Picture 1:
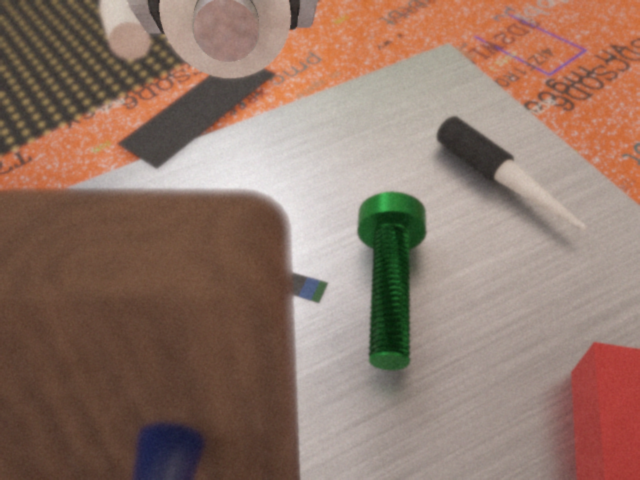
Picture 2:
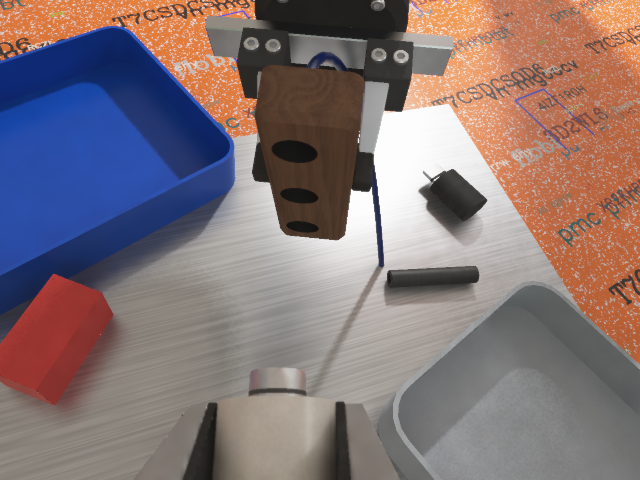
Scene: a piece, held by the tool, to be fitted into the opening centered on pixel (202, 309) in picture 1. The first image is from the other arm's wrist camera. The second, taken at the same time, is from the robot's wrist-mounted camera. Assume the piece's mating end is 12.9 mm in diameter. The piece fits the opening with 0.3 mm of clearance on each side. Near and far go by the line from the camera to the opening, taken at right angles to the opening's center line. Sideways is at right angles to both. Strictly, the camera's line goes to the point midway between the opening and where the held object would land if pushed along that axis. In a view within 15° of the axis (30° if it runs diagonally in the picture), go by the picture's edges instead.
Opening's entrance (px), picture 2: x=294, y=152
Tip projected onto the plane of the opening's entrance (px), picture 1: x=140, y=227
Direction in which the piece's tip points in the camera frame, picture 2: [-0.01, -0.91, 0.41]
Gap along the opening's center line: 63 mm
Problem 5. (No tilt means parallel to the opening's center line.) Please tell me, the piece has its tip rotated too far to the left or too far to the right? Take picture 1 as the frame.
Too far to the right.
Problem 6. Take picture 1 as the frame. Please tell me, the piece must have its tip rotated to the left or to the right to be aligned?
To the left.
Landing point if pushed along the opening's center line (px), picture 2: x=309, y=132
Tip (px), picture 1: x=226, y=31
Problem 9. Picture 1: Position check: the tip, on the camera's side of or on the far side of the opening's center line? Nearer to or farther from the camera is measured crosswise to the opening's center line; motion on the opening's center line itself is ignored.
Camera's side
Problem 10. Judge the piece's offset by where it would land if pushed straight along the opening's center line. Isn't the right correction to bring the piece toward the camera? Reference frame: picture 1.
No
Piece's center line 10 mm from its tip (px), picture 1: x=226, y=11
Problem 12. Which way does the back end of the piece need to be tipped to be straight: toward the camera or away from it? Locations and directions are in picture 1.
The back end needs to be tipped away from the camera.
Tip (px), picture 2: x=278, y=372
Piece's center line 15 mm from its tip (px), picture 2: x=276, y=442
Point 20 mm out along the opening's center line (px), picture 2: x=285, y=215
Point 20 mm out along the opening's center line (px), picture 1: x=226, y=208
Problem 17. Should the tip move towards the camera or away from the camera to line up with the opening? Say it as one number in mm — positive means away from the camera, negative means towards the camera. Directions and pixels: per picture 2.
12
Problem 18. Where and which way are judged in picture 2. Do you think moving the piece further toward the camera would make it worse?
Yes
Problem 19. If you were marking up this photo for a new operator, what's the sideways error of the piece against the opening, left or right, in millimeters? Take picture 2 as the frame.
Right, 3 mm
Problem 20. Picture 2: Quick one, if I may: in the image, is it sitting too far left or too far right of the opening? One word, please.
right
